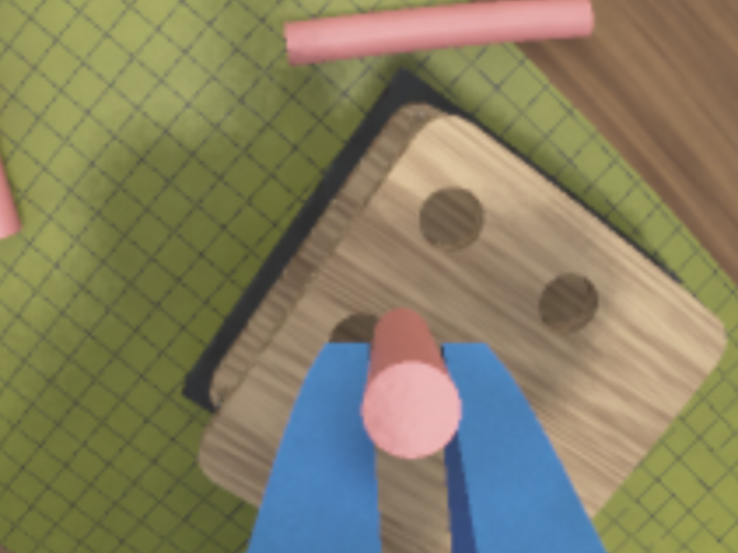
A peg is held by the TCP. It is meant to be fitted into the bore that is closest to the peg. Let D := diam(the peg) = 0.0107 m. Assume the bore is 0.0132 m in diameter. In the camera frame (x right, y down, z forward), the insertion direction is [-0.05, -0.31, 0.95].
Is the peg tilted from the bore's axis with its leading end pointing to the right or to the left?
right

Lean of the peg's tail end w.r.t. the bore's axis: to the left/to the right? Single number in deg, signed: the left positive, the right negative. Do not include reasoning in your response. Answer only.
3

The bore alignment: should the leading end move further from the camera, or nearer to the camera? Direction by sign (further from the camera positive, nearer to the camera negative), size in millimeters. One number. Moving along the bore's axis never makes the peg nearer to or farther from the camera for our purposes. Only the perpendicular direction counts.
1.8

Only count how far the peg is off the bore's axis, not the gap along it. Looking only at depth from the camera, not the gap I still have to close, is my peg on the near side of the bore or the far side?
It's on the near side.

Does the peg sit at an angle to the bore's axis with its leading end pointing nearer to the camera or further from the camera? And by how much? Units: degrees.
14 degrees further

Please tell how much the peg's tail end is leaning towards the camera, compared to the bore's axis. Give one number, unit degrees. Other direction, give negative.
14
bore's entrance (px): (361, 344)
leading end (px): (401, 335)
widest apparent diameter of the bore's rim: 65 px
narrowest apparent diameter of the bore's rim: 60 px
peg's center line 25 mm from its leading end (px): (403, 352)
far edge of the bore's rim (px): (370, 372)
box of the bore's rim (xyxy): [329, 313, 393, 374]
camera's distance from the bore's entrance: 17.9 cm
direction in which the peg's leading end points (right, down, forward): [0.07, -0.10, 0.99]
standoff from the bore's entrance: 7.9 mm
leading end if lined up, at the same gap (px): (364, 357)
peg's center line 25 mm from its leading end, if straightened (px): (421, 383)
